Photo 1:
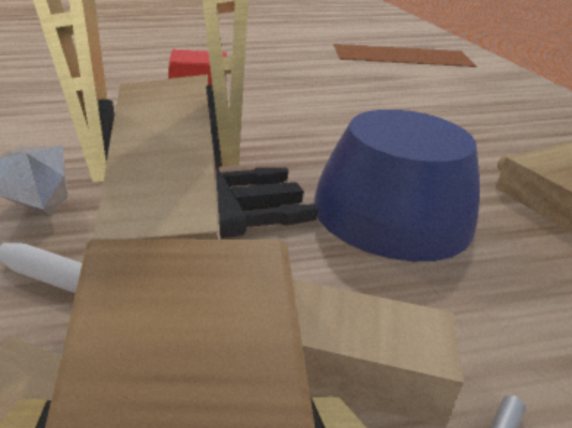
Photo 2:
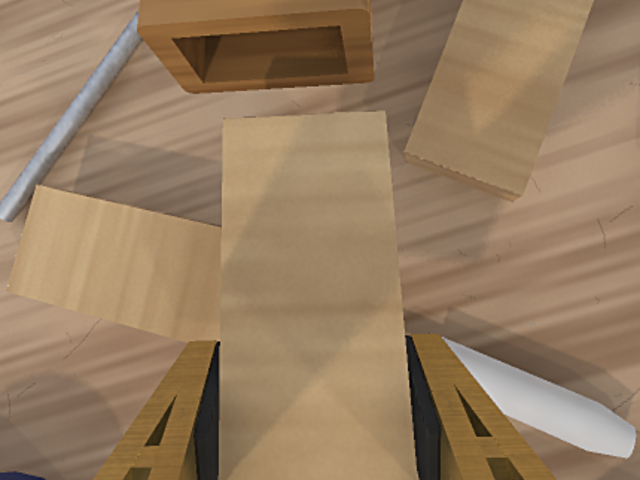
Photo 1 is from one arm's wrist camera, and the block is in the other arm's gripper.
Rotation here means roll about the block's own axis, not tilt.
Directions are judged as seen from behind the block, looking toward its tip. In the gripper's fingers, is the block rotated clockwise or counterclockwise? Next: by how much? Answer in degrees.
counterclockwise, 2°
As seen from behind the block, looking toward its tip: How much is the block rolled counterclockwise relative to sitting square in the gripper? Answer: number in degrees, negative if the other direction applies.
2
